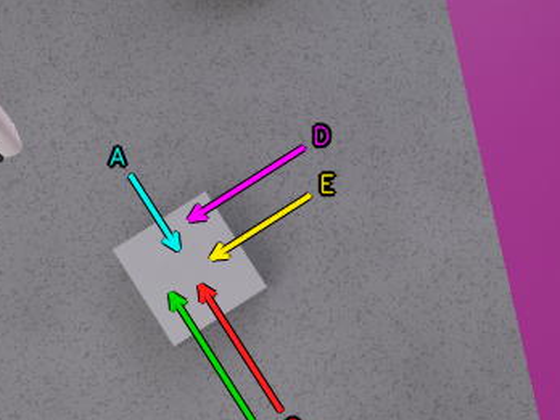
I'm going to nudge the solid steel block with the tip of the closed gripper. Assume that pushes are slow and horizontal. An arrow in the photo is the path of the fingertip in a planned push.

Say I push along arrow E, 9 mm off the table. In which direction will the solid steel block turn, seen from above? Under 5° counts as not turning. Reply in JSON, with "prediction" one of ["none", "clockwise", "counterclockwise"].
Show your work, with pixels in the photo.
The push goes from (308, 196) to (212, 257).
In the photo, it goes mostly left.
The center of mass is at (192, 271).
The push's line passes through the center of mass.
Pushing left, through the center of mass, slides it with almost no turn.
Answer: {"prediction": "none"}
